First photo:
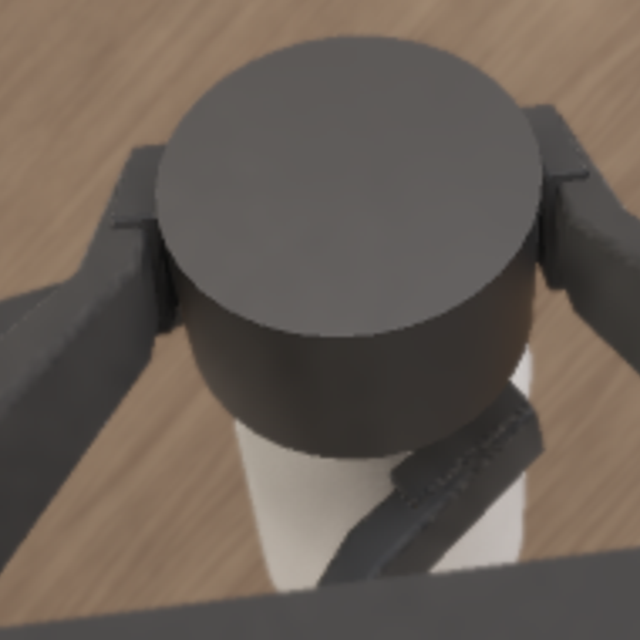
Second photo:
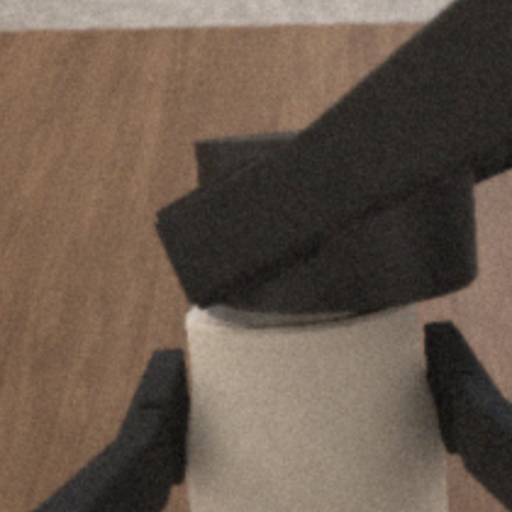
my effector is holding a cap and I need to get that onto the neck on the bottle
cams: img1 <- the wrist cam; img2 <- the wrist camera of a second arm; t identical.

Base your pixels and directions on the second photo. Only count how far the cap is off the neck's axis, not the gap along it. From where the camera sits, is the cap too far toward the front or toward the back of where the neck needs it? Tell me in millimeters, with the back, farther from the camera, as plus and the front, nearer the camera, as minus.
-7 mm
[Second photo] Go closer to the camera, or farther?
Farther.
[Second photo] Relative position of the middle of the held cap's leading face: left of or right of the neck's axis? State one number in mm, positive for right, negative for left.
8
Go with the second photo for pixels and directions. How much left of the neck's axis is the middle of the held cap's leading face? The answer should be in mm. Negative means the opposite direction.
-8
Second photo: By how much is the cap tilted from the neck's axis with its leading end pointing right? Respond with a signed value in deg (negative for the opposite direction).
-1
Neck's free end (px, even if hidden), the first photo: (370, 250)
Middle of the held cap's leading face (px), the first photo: (360, 295)
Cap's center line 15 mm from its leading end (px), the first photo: (354, 227)
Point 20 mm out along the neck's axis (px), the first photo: (362, 159)
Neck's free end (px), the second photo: (300, 300)
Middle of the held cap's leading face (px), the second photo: (343, 281)
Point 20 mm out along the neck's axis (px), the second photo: (290, 194)
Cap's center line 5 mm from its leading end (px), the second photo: (341, 254)
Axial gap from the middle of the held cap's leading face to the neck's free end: 4 mm
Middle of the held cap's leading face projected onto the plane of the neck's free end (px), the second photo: (345, 304)
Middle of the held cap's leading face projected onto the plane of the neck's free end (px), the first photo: (362, 313)
